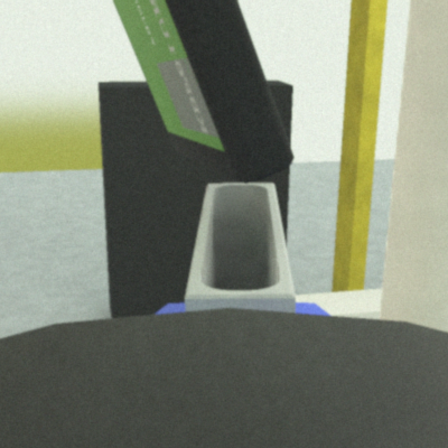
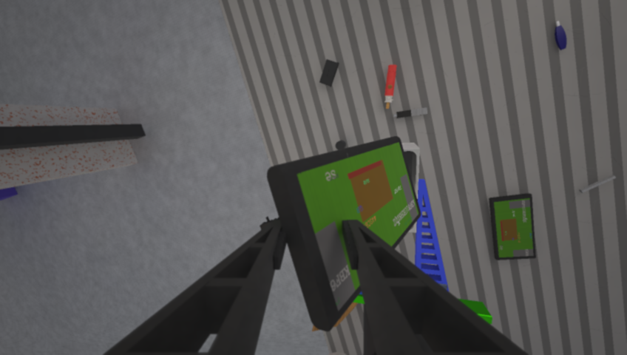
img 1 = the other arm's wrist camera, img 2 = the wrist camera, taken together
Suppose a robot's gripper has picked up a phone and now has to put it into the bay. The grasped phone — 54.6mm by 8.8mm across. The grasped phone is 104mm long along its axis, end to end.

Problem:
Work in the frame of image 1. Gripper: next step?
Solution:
Swing the phone's rear end 21 degrees to the right, pivoting on its tip. Twist it 17 degrees clockwise, as seen from its rear end. Move the phone 0.0024 m to the right and 0.0121 m nearer to the camera. Then push it straight in.
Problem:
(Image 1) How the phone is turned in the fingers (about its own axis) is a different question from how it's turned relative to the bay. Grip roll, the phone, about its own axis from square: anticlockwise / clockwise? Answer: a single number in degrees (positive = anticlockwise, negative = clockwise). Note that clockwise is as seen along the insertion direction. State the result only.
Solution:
21
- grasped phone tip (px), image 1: (225, 156)
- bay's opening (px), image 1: (240, 225)
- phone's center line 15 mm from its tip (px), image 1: (192, 73)
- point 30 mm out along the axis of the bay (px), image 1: (238, 29)
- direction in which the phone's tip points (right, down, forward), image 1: [0.36, 0.87, 0.33]
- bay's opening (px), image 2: (407, 192)
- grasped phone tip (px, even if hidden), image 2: (404, 177)
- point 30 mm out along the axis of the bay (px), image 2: (410, 207)
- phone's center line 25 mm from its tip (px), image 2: (390, 187)
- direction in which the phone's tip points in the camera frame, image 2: [0.60, -0.22, 0.77]
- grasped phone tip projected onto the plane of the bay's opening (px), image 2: (403, 174)
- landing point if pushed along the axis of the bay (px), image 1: (226, 205)
